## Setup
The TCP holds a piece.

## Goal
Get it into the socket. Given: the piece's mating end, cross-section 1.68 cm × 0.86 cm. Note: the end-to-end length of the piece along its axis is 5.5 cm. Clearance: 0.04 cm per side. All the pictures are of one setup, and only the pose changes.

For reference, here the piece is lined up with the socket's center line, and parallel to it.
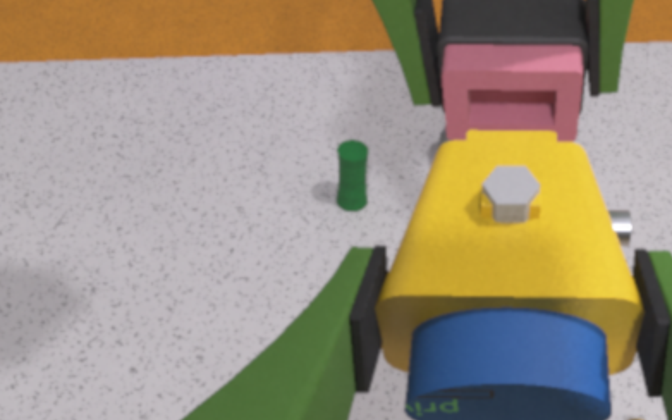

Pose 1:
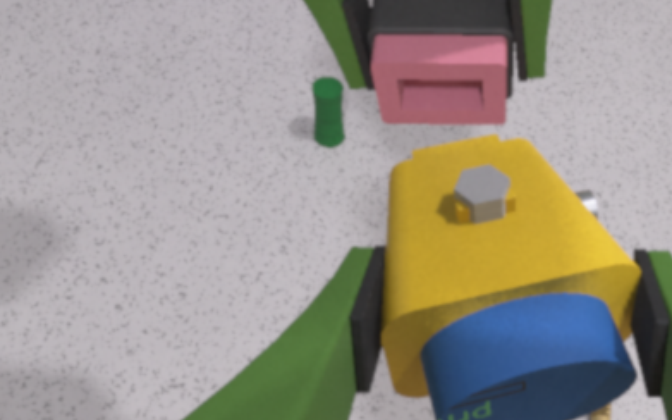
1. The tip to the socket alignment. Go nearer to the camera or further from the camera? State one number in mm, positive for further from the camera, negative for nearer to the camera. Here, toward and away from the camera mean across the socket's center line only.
3.6

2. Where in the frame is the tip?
(455, 157)
